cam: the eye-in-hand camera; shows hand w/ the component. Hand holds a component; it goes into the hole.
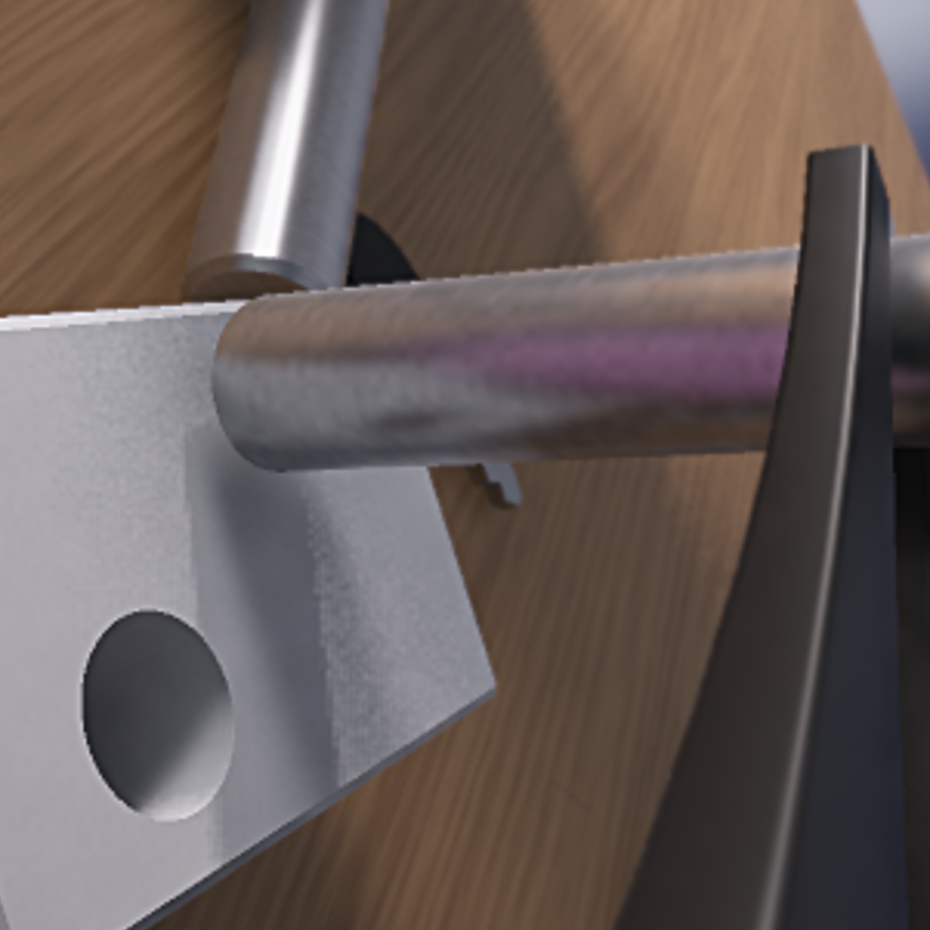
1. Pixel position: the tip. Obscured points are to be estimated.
(279, 383)

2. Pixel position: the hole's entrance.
(162, 713)

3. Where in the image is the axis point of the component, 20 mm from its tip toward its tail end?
(504, 368)

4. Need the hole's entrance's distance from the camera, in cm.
11.2 cm

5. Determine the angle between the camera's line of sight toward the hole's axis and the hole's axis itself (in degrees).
51

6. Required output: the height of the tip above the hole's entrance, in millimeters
4

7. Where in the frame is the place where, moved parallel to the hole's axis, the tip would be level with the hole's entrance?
(234, 398)

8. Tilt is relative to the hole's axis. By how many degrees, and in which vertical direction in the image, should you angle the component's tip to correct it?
12° down

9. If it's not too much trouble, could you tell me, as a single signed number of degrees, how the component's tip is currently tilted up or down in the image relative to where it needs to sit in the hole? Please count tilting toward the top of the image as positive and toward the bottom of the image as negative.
+12°

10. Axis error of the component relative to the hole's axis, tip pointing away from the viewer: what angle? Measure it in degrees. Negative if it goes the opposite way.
9

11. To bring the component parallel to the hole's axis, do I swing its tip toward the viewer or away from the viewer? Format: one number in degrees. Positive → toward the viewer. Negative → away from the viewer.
9

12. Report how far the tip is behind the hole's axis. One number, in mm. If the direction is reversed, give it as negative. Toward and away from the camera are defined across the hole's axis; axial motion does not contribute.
17

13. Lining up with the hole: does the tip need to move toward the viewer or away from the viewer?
toward

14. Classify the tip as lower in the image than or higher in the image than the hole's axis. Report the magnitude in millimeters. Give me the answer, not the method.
20 mm higher
